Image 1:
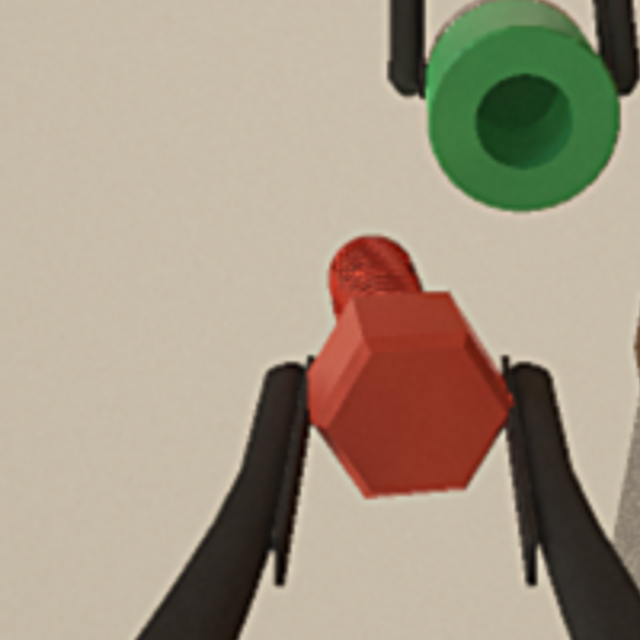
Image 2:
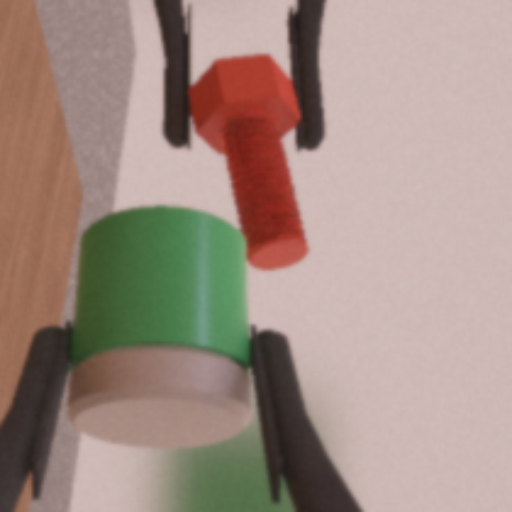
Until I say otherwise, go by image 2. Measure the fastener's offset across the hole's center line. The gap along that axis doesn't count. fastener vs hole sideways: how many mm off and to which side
16 mm, right
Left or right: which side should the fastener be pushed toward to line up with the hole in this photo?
left
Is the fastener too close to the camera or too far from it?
Too far
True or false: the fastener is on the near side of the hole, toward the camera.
False
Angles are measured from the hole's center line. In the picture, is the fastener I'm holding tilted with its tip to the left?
No
